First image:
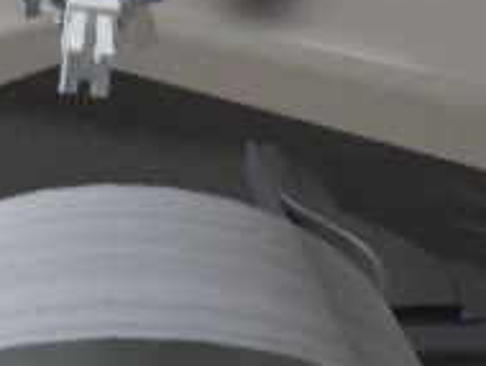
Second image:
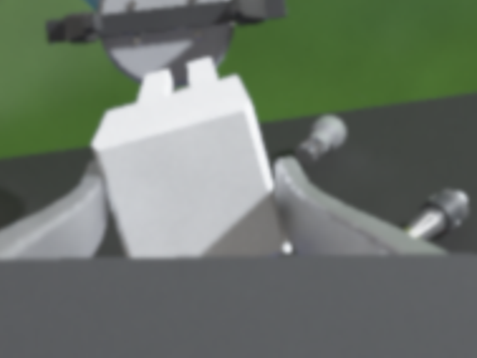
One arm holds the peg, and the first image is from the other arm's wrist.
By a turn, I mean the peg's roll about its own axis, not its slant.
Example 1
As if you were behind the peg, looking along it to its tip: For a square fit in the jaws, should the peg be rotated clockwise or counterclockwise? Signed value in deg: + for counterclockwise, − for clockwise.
-15
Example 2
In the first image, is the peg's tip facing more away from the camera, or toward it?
Toward
